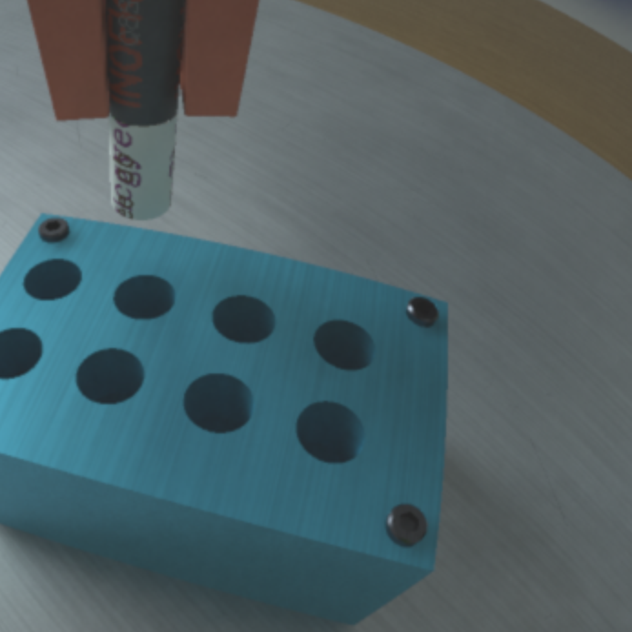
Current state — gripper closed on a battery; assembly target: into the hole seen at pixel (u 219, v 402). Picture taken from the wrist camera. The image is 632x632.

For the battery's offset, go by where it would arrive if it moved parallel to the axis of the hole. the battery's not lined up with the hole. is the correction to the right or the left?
to the right
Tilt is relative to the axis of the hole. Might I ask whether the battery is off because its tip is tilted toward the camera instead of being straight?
No
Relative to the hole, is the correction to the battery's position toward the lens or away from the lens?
Toward the lens
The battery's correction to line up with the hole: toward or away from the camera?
Toward
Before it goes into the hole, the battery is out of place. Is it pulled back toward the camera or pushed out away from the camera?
Pushed out
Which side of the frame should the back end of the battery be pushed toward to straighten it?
Left
